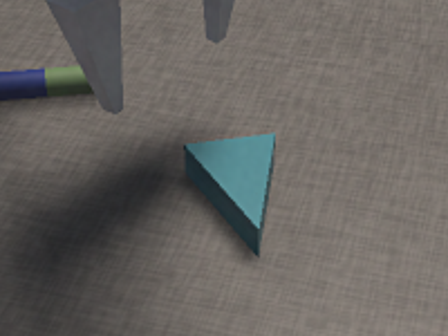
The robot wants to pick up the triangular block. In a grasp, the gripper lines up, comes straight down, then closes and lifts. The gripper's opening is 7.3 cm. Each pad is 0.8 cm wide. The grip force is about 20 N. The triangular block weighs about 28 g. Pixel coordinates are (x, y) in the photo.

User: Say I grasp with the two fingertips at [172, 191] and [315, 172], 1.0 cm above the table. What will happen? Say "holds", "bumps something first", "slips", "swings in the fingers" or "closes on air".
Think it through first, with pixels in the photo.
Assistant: Way in: clear.
The fingers overlap it by 0.8 cm from their tips.
Width at the pads: 3.3 cm
Once gripped, the pads press on it about 20° from head-on.
Weight: about 28 g
Center of mass: [239, 181], 0.2 cm horizontally from the middle of where it's gripped
The pads can hold that.
Answer: holds
